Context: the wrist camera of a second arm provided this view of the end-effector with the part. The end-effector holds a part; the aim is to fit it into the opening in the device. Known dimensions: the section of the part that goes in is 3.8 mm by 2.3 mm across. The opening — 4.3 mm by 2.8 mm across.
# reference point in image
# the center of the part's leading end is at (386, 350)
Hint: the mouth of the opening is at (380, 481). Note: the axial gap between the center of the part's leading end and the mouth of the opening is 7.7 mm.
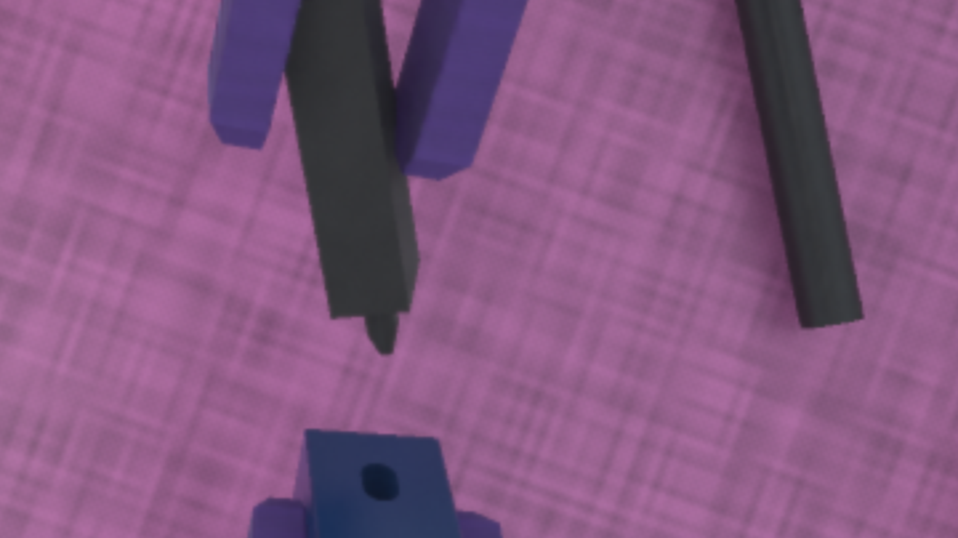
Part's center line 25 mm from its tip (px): (333, 28)
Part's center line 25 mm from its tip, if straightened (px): (455, 38)
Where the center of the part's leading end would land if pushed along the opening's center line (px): (370, 427)
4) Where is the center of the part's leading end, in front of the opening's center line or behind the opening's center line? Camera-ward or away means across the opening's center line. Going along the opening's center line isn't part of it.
Behind
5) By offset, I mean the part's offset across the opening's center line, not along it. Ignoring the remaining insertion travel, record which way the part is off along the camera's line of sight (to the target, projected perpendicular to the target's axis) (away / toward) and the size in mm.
Away, 6.3 mm
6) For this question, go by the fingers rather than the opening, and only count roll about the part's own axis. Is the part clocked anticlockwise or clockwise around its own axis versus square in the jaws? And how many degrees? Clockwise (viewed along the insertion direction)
Clockwise, 15°
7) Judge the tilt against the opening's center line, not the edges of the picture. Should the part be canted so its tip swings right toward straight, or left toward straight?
Left
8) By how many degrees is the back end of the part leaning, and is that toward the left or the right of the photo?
19°, toward the left.
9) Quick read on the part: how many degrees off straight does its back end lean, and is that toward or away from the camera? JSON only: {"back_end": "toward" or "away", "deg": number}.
{"back_end": "away", "deg": 5}
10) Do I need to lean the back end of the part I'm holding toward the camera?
Yes.
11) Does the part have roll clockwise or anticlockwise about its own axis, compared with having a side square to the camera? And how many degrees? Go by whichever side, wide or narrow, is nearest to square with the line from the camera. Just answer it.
Clockwise, 10°
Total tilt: 20°
